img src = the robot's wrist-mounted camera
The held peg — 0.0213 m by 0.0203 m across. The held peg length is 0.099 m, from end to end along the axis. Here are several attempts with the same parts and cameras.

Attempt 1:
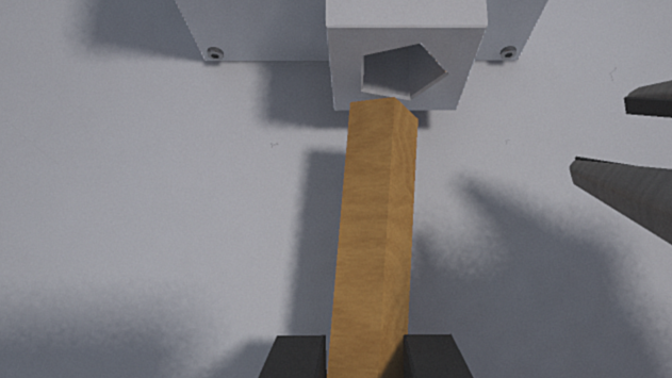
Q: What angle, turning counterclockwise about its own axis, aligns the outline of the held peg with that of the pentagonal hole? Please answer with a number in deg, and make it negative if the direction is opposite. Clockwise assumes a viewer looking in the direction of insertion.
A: 0
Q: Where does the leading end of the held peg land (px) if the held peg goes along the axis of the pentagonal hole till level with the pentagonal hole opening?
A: (380, 90)

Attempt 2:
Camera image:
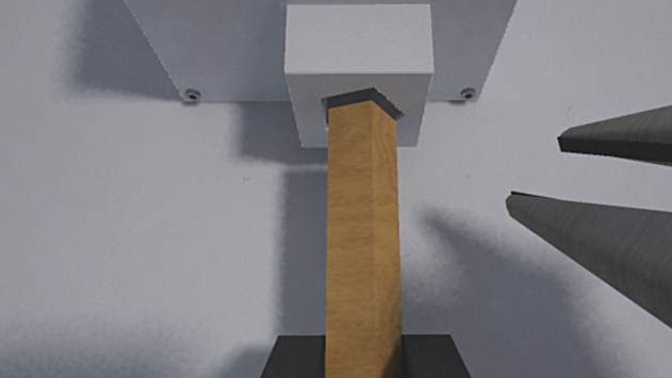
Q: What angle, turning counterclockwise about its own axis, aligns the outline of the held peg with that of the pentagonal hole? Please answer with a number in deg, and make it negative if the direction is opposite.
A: 0
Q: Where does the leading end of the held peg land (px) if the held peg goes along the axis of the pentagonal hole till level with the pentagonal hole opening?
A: (359, 115)

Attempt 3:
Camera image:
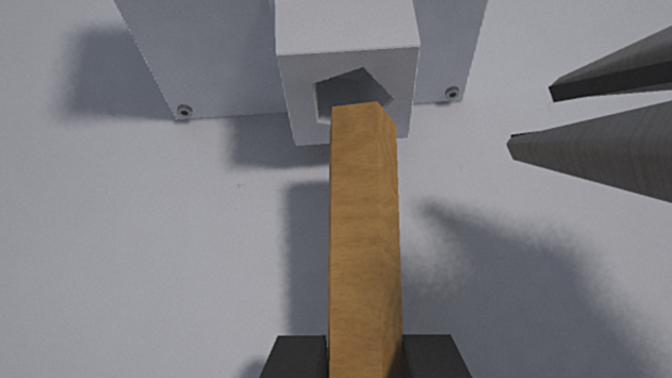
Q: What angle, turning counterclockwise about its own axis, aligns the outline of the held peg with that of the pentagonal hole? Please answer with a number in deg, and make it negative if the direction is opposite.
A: 7
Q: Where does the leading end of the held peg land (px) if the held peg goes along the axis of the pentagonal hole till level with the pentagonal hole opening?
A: (358, 101)

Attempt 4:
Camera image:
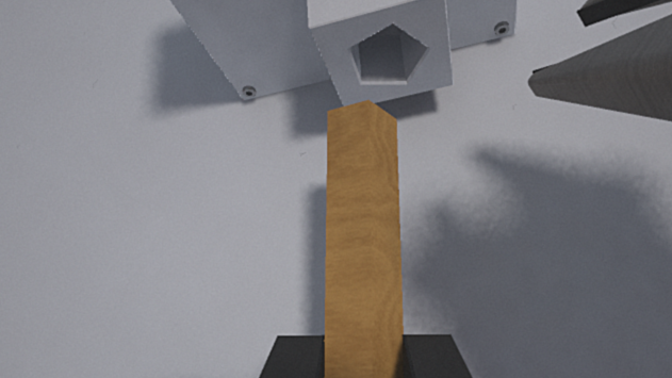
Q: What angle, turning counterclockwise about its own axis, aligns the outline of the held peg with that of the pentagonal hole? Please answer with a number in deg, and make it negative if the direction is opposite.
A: 8
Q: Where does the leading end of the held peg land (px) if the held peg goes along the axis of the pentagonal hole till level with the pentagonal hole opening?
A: (354, 61)

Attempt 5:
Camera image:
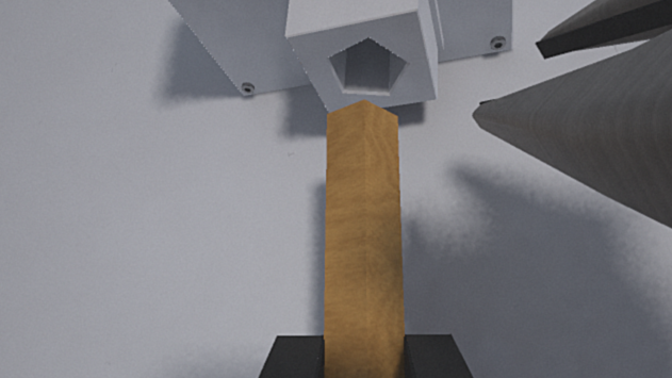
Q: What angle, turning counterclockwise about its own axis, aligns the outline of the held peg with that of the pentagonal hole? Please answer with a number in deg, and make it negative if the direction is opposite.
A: 3
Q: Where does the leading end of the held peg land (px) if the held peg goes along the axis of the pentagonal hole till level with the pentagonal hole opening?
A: (364, 66)

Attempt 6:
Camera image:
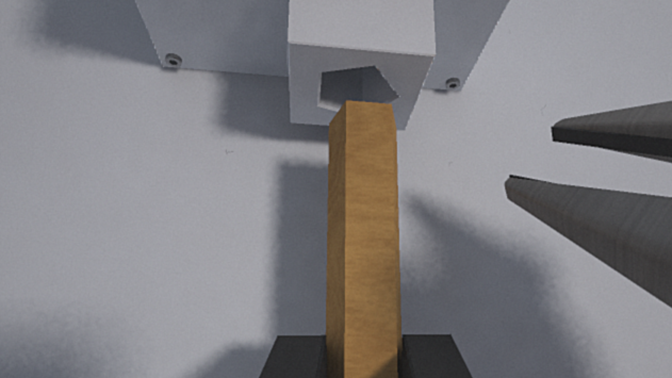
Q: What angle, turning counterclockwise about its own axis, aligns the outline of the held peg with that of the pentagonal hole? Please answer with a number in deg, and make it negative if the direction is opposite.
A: 18
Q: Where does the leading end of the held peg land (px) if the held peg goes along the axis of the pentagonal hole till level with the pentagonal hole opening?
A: (364, 94)

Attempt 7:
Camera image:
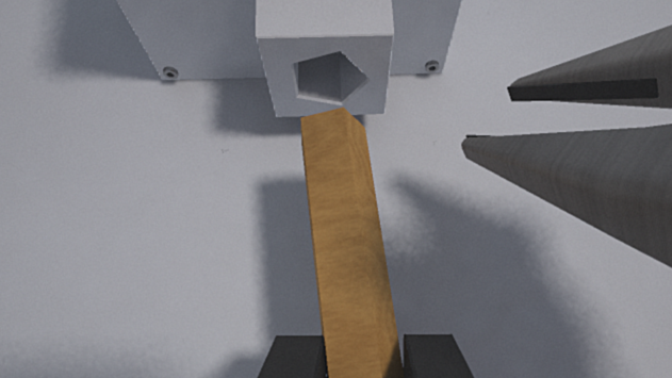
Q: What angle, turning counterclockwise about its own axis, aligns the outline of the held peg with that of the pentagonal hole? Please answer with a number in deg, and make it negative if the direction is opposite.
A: 5
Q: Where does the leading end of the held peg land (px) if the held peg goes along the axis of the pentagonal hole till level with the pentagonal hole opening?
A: (328, 76)

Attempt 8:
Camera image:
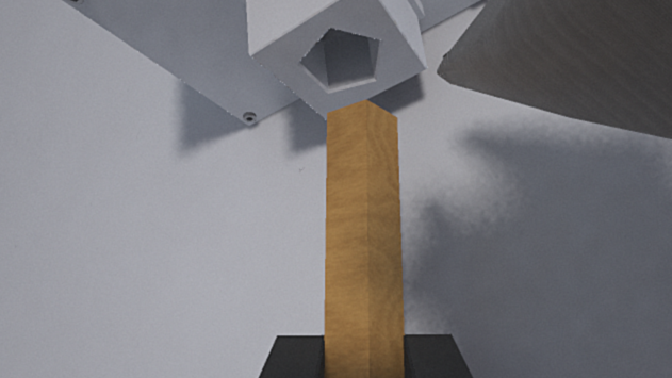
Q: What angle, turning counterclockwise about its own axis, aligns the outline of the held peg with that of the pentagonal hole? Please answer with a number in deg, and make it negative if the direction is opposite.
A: 20
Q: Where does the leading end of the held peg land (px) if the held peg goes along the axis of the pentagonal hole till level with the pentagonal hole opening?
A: (354, 76)
